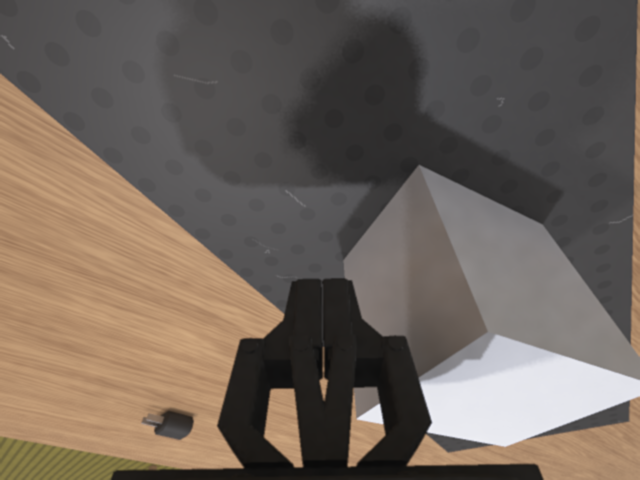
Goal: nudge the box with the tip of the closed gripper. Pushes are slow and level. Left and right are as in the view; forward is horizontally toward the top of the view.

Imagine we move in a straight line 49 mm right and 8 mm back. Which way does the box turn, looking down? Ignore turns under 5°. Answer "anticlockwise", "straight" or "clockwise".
clockwise

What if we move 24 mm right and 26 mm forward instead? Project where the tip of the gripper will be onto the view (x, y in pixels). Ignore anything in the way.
(396, 248)
